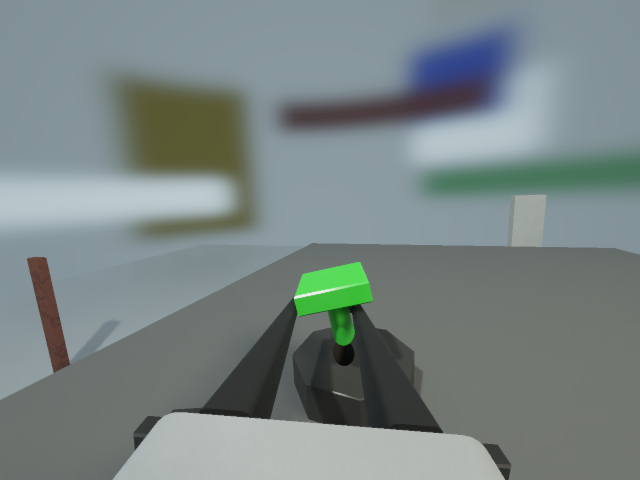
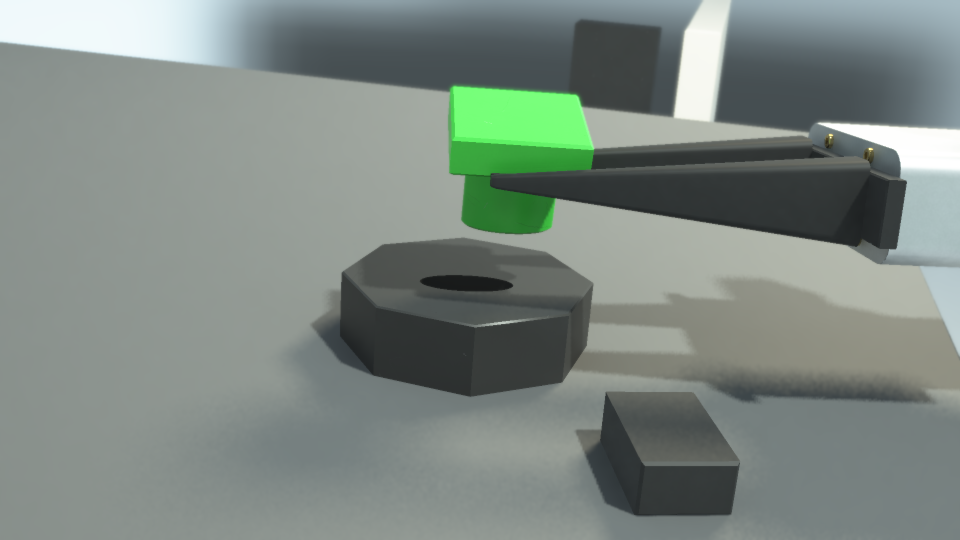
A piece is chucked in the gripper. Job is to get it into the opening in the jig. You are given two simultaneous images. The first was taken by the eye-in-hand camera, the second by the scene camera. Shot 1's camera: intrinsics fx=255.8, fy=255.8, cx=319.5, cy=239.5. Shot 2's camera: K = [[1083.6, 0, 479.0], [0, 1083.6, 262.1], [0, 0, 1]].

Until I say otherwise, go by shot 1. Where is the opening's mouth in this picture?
x=343, y=351
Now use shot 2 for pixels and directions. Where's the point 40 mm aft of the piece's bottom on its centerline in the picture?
x=518, y=117
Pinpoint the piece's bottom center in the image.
x=506, y=225
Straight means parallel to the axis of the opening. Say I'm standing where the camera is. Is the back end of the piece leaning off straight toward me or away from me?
Toward
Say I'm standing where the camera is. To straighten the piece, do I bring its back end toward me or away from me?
Away
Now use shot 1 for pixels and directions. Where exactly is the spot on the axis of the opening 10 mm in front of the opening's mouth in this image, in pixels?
x=343, y=339
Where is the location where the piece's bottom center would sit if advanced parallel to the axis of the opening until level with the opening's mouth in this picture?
x=345, y=362
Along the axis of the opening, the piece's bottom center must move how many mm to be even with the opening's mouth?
21.7 mm
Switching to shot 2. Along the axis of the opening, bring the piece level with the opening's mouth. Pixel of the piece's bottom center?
x=501, y=284
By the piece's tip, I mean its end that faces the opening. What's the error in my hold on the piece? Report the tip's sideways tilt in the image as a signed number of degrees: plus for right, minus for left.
-2°
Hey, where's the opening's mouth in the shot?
x=466, y=283
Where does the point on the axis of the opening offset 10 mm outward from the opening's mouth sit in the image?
x=468, y=256
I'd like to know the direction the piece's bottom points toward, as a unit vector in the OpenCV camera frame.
[-0.09, 0.86, 0.50]
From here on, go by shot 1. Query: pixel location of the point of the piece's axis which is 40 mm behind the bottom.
x=330, y=278
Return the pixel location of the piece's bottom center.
x=344, y=333
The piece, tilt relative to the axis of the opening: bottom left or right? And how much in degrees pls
right, 11°
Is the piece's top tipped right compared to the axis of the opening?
no
